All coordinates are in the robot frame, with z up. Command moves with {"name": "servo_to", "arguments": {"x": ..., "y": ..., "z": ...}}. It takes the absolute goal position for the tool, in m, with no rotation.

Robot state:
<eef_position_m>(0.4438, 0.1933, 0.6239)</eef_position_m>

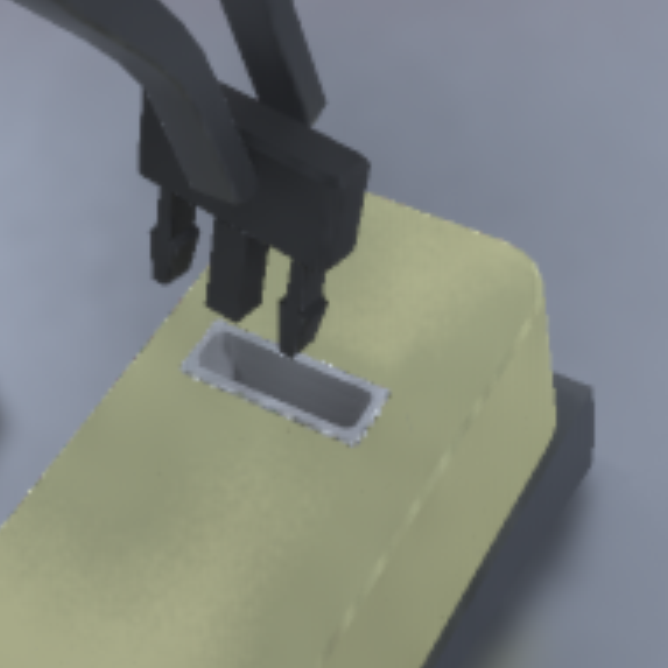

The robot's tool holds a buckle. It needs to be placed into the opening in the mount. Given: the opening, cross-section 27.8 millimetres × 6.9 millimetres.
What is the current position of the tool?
(0.4438, 0.1933, 0.6239)
